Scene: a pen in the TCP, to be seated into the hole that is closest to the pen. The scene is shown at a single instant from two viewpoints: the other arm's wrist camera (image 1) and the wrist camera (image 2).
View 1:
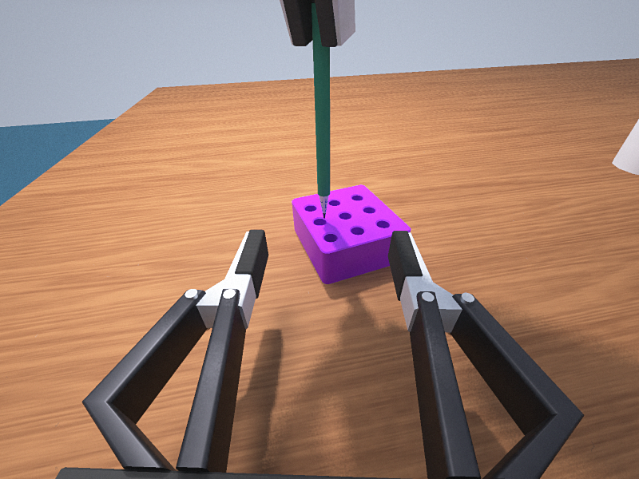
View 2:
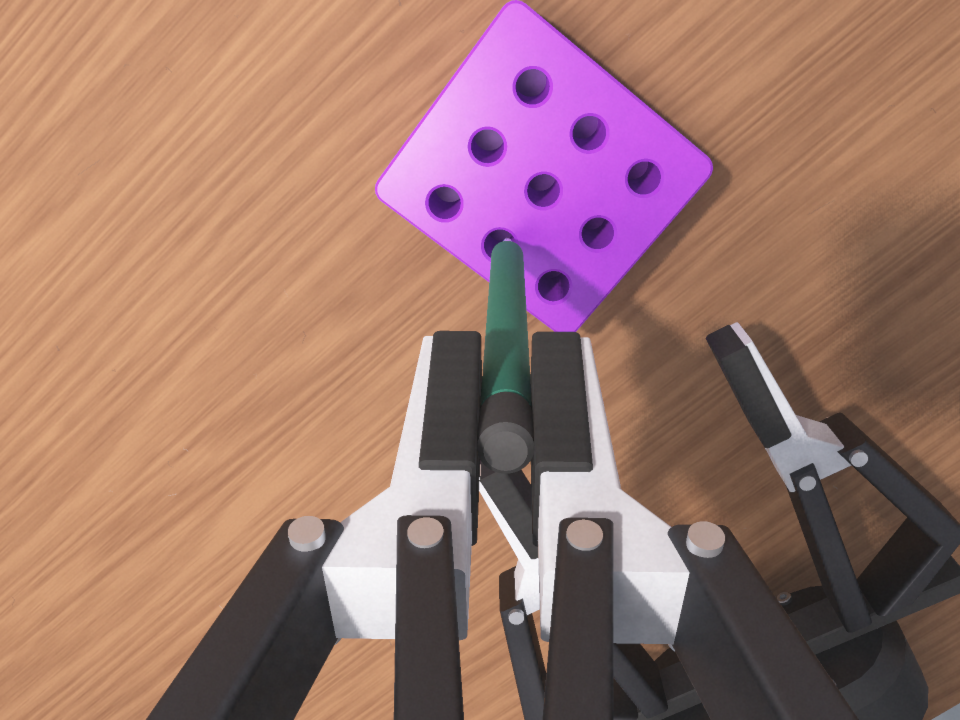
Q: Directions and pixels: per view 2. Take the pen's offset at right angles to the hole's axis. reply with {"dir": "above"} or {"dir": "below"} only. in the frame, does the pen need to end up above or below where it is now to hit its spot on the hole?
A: {"dir": "below"}
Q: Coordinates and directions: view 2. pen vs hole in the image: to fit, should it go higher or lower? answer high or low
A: low
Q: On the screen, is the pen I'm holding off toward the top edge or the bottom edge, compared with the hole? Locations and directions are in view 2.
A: top
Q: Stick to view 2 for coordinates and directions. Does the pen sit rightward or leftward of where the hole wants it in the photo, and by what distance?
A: Rightward, 2.1 mm
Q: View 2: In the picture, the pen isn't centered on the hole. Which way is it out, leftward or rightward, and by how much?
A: Rightward, 2.1 mm
